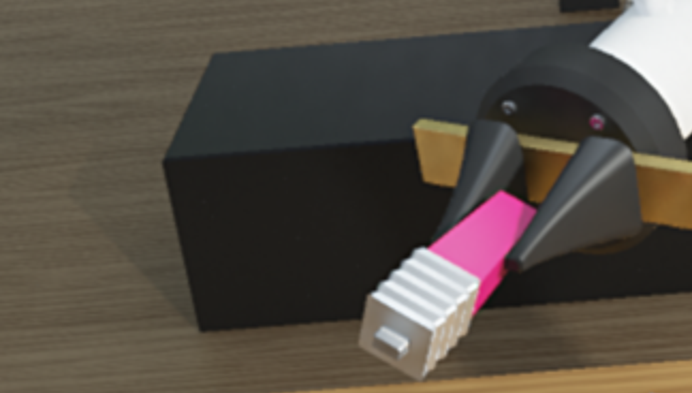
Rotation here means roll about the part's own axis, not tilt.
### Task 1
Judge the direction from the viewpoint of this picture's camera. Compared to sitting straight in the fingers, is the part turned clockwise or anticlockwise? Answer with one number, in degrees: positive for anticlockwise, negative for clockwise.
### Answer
-22

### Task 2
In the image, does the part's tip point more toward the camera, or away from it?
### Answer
Toward

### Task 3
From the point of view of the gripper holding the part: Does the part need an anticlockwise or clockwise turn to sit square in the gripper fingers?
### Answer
Clockwise

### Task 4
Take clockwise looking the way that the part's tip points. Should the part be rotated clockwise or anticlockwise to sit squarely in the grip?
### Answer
Clockwise
